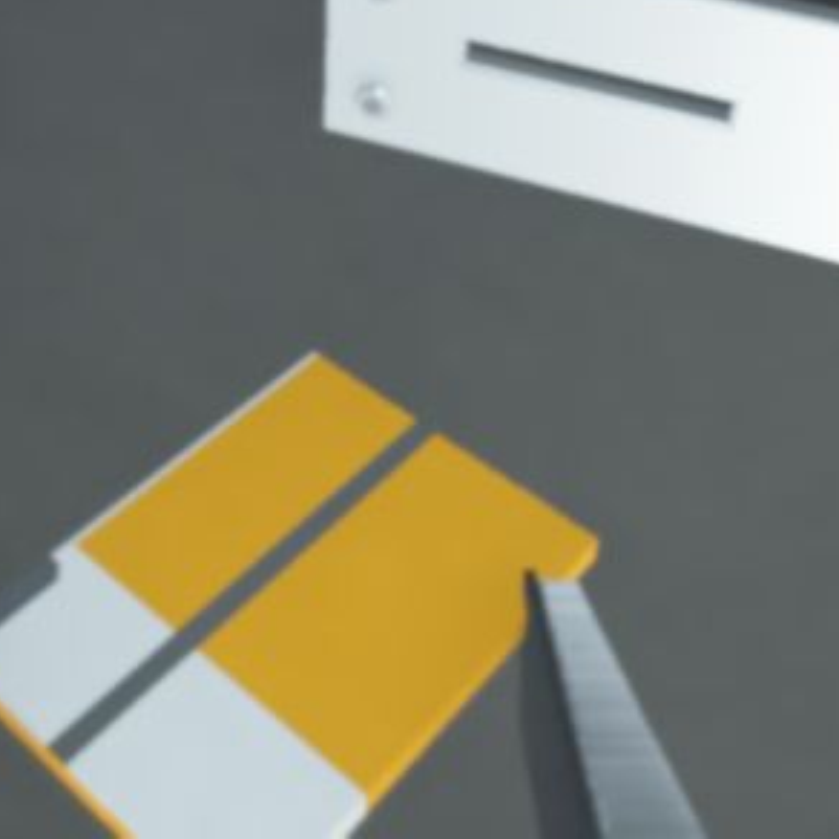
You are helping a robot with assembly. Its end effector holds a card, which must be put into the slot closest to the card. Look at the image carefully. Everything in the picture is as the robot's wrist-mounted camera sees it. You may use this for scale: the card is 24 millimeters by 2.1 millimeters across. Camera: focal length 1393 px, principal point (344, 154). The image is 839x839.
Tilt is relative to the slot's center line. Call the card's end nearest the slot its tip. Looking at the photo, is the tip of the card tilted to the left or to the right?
To the right.
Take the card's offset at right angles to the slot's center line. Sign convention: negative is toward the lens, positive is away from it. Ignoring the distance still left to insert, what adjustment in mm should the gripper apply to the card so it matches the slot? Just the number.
-1.0
